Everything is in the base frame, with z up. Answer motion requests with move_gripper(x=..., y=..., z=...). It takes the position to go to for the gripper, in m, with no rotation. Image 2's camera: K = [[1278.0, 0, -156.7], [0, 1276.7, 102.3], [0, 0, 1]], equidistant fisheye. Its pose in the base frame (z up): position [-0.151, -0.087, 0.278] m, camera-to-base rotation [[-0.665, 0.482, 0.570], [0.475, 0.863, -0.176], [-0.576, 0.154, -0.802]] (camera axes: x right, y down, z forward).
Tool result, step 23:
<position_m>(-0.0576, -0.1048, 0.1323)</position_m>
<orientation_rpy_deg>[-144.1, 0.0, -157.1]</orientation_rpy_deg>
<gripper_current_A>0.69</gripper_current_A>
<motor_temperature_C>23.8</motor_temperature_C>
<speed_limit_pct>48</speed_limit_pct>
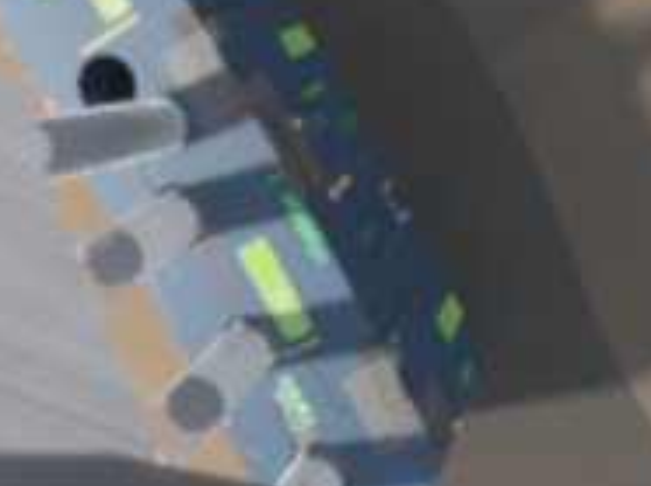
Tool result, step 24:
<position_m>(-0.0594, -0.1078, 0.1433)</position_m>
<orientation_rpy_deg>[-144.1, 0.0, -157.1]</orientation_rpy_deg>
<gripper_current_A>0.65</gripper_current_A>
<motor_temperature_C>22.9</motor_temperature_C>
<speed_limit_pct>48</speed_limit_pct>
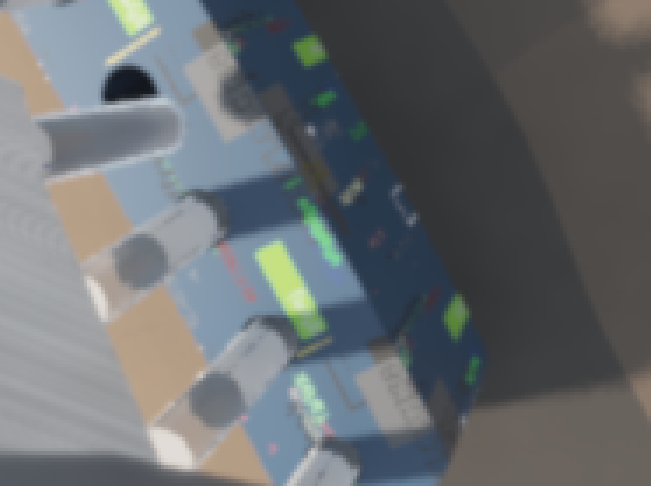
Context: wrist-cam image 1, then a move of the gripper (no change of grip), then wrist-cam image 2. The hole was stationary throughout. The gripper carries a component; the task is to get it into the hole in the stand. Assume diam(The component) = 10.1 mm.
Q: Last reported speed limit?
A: 48%
